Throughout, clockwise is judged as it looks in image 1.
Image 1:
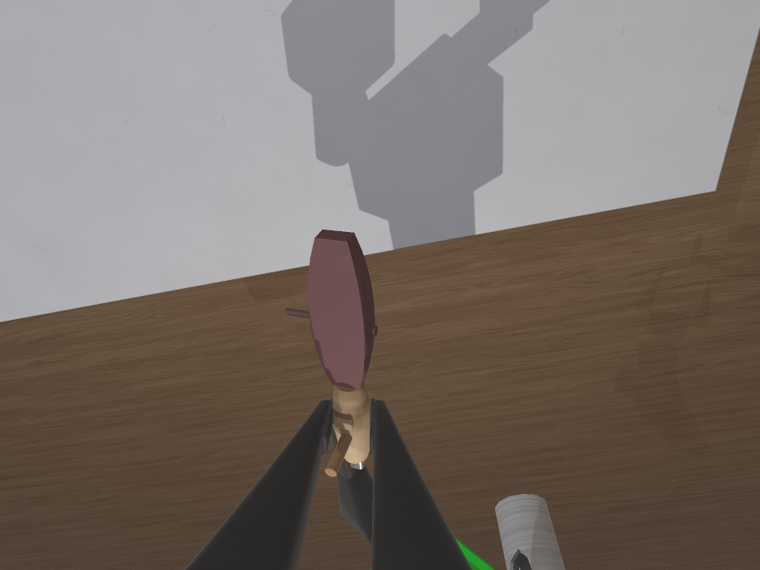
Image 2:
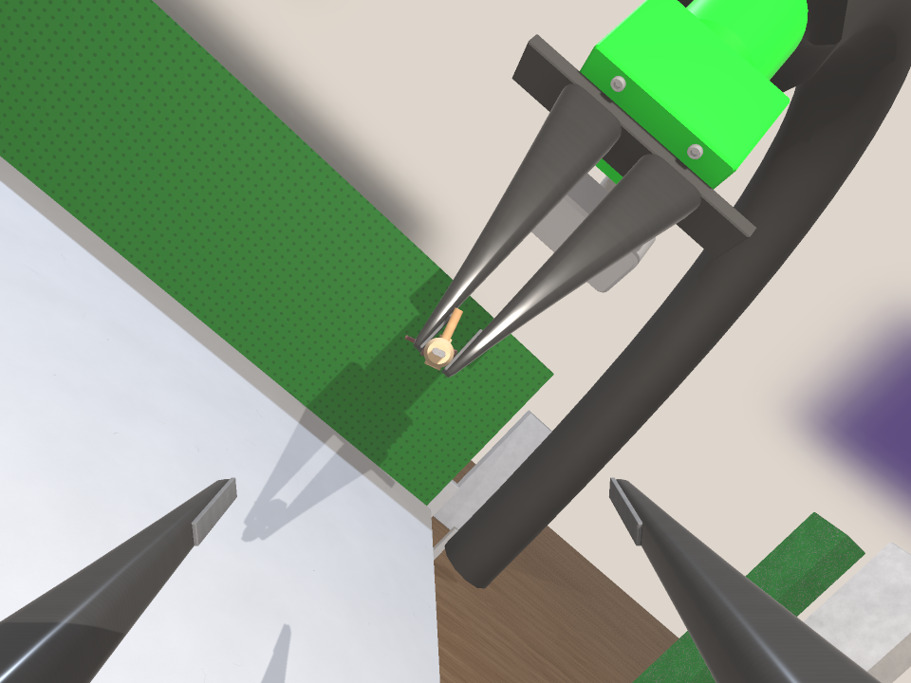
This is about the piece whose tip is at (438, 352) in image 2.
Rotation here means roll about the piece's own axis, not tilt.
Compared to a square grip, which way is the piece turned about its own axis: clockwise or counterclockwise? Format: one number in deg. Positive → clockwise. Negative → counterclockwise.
17.2
